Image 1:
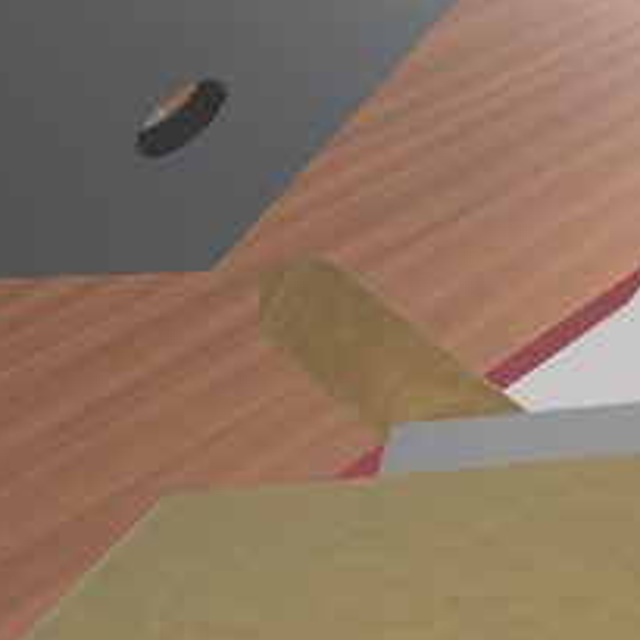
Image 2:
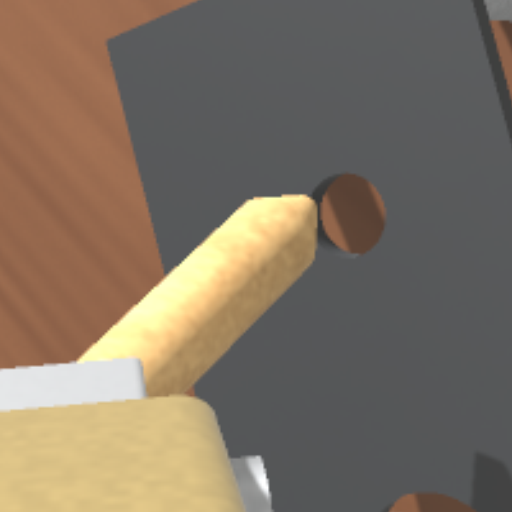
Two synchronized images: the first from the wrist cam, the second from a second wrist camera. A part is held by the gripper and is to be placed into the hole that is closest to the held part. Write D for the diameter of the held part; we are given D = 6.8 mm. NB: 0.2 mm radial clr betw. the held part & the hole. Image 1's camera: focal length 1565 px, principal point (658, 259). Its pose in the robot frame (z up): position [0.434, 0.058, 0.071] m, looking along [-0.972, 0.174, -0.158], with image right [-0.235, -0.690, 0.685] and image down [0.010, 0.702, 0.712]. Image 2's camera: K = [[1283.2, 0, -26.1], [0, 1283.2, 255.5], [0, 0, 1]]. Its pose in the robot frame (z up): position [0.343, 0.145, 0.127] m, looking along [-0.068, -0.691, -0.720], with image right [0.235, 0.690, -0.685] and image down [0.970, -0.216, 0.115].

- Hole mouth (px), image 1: (182, 119)
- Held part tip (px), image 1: (272, 278)
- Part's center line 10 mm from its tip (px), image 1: (357, 347)
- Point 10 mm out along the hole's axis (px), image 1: (278, 225)
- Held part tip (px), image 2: (306, 206)
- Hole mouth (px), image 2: (345, 215)
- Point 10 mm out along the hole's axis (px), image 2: (286, 227)
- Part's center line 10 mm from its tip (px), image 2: (230, 280)
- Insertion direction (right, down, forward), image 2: [0.68, -0.12, 0.72]
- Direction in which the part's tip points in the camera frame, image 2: [0.68, -0.57, 0.46]
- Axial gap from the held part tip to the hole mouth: 11.8 mm
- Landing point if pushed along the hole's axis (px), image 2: (376, 193)
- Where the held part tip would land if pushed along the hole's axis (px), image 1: (160, 154)
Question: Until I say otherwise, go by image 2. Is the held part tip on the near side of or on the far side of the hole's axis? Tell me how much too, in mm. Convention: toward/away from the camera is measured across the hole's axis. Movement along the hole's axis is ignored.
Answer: 3.1 mm to the near side
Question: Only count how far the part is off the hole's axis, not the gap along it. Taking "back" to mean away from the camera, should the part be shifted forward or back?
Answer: back
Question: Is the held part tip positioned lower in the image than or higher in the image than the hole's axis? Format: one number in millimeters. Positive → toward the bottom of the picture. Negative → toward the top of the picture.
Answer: -1.3
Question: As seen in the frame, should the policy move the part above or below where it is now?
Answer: Below
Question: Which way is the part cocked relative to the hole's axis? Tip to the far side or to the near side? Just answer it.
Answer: Near side
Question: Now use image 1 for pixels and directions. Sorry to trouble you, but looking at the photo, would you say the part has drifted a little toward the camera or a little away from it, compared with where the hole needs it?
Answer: away
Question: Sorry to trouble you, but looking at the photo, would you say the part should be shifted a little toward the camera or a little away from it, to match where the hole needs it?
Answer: toward
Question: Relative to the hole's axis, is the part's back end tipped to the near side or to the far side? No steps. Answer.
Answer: Near side
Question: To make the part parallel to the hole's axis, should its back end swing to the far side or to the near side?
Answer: Far side
